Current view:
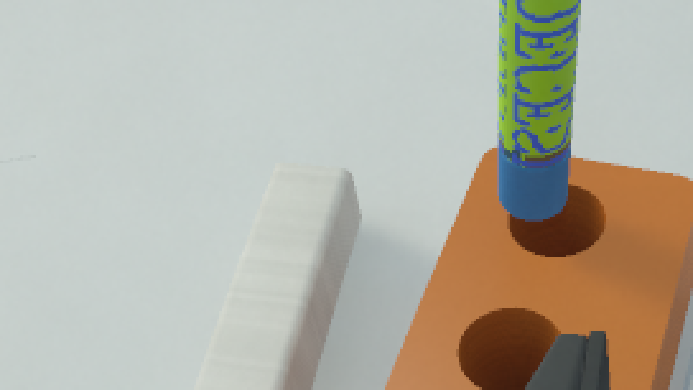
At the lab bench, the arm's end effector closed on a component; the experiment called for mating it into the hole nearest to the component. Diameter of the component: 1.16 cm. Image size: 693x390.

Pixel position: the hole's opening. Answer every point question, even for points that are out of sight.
(556, 219)
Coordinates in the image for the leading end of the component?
(532, 196)
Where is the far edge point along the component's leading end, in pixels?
(531, 174)
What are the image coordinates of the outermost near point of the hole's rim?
(560, 257)
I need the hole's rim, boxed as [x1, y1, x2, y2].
[508, 183, 605, 257]
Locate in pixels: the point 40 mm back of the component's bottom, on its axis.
(539, 23)
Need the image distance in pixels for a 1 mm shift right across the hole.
5.8
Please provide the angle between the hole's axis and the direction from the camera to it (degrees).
41 degrees
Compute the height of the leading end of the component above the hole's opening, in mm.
6.0 mm
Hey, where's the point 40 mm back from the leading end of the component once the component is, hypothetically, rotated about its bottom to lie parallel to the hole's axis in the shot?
(519, 11)
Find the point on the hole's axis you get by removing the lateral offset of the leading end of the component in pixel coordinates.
(555, 195)
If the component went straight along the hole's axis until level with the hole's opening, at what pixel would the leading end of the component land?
(534, 220)
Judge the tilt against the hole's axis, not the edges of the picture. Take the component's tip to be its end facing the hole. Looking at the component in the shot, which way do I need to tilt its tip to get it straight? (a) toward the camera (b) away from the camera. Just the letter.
a
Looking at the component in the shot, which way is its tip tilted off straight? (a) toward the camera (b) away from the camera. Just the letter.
b
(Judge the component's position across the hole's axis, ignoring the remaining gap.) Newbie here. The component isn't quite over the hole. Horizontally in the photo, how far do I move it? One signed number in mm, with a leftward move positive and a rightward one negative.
-3.8 mm
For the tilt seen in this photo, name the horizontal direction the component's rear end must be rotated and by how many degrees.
Left, 4°
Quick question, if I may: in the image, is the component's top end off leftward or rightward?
It is off 4° rightward.
